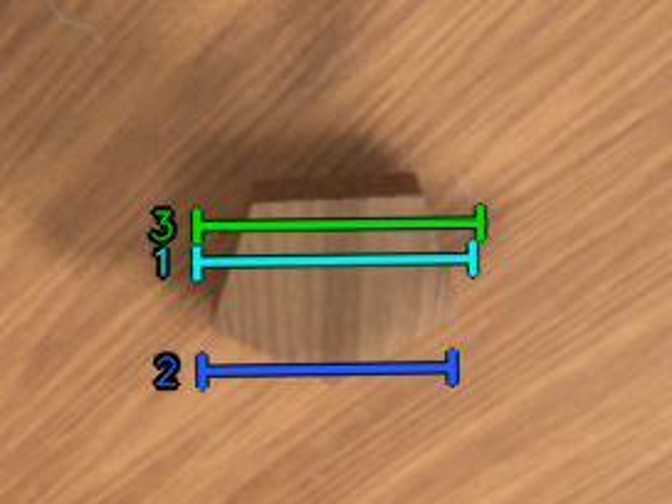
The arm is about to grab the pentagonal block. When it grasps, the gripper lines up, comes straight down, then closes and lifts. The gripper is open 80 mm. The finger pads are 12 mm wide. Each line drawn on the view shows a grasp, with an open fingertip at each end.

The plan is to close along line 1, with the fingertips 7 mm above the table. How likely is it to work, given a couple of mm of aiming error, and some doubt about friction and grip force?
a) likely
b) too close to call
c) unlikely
a
